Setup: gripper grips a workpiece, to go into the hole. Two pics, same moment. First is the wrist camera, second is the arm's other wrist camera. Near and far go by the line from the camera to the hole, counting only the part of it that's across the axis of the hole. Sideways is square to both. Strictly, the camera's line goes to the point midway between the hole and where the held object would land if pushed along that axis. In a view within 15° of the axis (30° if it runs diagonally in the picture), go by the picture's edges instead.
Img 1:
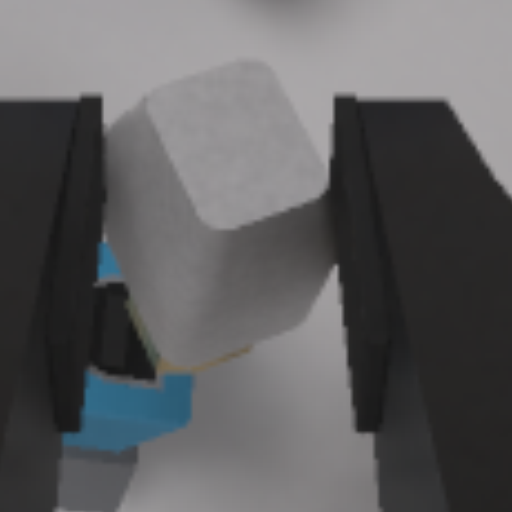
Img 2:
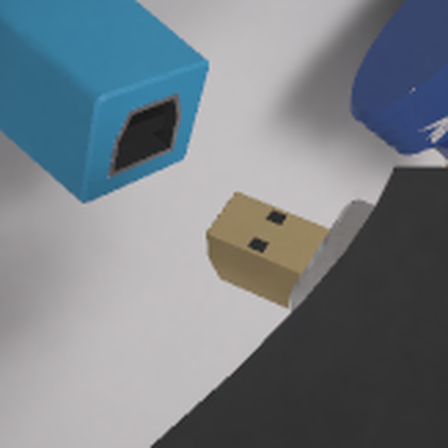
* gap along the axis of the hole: 14.9 mm
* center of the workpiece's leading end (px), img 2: (229, 230)
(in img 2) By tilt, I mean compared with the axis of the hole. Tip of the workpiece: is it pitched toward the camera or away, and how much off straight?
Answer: Away, 8.6°
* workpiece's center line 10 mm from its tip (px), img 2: (311, 265)
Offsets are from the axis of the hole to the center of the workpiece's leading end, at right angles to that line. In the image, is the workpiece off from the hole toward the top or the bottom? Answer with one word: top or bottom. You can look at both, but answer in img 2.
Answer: bottom
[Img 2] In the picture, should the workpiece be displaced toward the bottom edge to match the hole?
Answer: No
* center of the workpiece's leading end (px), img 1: (185, 323)
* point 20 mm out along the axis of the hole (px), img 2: (282, 249)
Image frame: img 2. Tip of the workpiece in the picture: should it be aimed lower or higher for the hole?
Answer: higher
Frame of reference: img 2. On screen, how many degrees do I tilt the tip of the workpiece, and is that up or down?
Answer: 16.4°, up
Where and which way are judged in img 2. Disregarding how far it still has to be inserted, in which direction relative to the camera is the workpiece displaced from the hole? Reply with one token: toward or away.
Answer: toward
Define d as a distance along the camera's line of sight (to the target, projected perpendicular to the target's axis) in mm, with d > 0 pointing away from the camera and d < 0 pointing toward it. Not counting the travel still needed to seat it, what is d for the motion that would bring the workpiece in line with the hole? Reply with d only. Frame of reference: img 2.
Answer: 1.7
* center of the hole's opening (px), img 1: (118, 329)
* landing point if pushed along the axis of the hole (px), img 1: (118, 360)
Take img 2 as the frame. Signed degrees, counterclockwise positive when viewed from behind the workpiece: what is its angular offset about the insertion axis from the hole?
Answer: +26.4
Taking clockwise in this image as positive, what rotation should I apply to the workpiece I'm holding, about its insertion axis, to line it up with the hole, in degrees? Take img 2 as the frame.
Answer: +26.4°
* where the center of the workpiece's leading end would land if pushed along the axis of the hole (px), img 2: (127, 143)
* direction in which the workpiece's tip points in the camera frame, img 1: [-0.12, 0.44, 0.89]
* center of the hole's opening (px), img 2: (147, 133)
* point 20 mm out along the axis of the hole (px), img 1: (212, 272)
